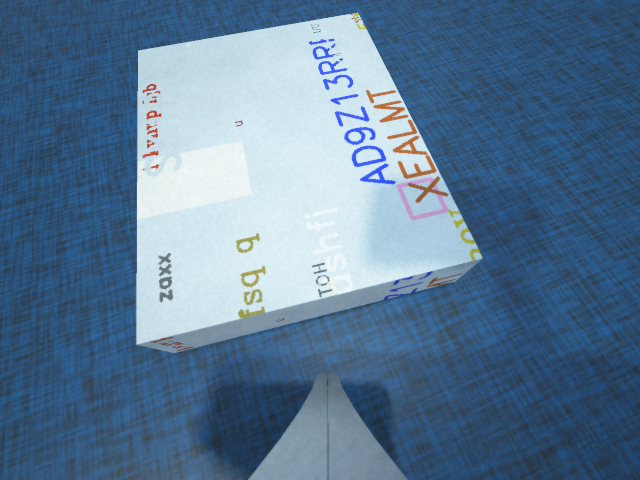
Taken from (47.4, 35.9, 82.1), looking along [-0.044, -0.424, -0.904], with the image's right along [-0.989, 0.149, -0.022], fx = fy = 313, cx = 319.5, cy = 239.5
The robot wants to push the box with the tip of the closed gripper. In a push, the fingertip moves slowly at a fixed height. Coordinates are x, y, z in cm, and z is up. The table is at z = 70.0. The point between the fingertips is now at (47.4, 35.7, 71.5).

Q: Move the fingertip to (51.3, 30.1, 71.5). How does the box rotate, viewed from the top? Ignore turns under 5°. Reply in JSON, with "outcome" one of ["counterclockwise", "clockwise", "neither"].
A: {"outcome": "clockwise"}
